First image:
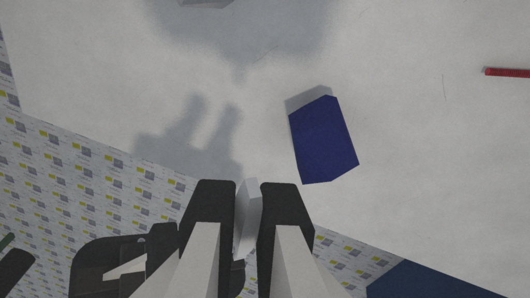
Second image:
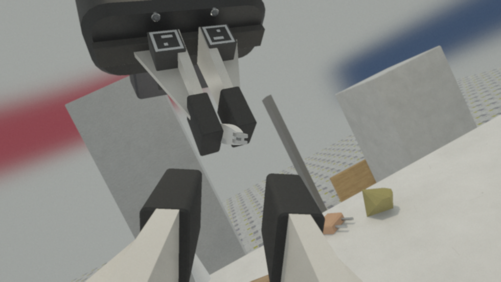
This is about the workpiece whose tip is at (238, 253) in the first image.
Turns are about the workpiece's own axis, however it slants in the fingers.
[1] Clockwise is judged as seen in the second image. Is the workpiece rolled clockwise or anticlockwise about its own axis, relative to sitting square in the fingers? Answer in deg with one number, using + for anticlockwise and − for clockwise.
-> -16

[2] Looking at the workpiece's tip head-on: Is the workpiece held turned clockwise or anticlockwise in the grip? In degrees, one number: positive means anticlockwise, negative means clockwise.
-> -16

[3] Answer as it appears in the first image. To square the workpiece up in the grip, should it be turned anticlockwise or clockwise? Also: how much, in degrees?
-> 16 degrees clockwise
